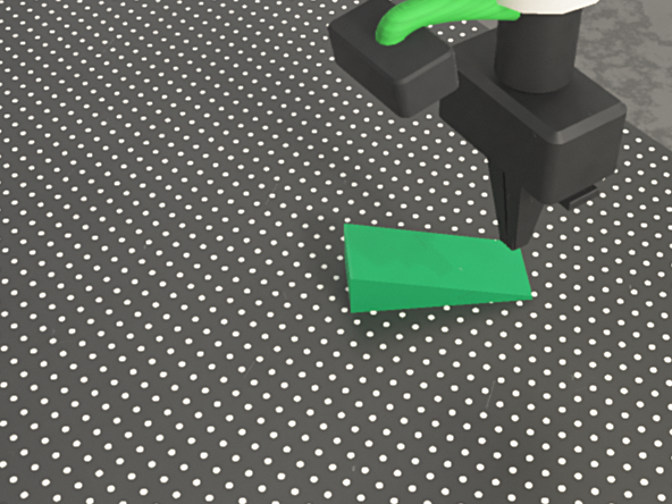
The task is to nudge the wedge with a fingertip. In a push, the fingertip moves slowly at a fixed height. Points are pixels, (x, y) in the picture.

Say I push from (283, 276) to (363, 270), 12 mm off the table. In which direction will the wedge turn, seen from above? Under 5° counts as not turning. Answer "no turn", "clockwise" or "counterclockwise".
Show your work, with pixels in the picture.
In the picture, it goes mostly right.
The center of mass is at (412, 268).
The push's line passes through the center of mass.
Pushing right, through the center of mass, slides it with almost no turn.
Answer: no turn
